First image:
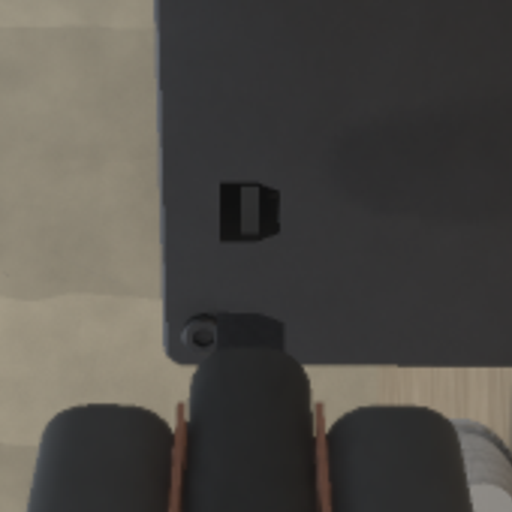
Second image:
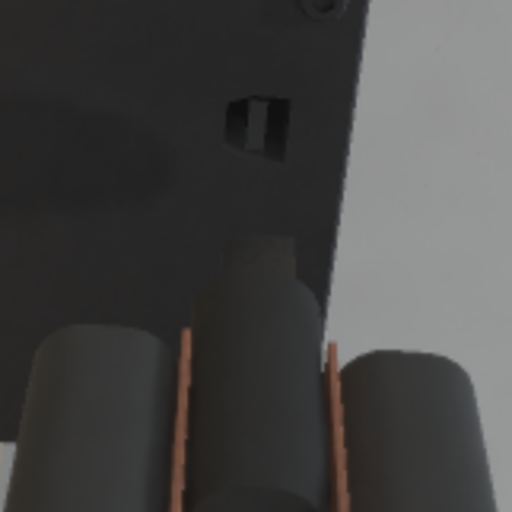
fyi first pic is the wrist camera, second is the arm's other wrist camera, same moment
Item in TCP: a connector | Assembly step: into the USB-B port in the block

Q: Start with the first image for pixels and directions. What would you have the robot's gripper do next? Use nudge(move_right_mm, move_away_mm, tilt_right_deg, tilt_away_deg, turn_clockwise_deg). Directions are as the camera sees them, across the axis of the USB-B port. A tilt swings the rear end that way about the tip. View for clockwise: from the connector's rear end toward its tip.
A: nudge(0.0, 0.1, 0, 0, 0)
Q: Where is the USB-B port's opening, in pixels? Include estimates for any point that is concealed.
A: (250, 212)
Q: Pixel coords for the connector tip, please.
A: (250, 343)
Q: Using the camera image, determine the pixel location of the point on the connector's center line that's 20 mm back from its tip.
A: (250, 437)
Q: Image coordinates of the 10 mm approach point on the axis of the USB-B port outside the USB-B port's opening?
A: (250, 245)
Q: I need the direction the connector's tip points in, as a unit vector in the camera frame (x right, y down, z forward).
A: [0.00, -0.53, 0.85]
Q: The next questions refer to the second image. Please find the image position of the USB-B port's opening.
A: (256, 128)
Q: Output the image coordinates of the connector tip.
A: (255, 267)
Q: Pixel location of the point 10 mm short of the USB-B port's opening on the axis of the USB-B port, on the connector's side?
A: (256, 163)
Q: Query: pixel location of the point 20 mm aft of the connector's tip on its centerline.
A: (255, 366)
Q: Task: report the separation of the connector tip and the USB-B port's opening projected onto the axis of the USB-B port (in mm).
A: 35.6
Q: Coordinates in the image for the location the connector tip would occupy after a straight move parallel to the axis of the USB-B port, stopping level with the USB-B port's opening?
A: (256, 128)
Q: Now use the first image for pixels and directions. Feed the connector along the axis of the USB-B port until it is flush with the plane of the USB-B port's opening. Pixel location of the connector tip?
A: (250, 211)
